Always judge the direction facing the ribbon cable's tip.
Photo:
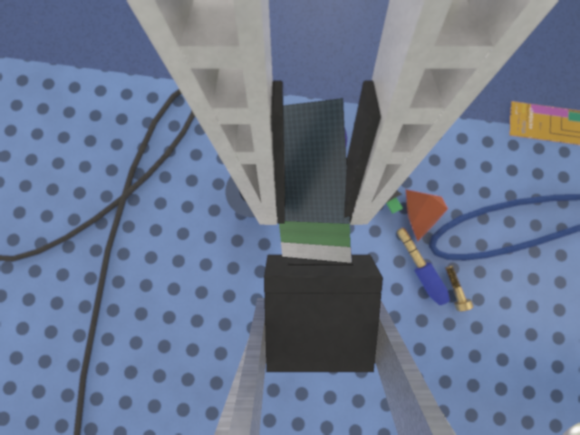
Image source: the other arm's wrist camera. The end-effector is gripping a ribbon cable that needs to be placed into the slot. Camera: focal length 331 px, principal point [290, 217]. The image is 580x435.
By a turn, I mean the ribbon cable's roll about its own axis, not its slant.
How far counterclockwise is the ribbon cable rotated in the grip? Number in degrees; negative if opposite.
24

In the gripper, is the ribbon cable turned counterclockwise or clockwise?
Counterclockwise
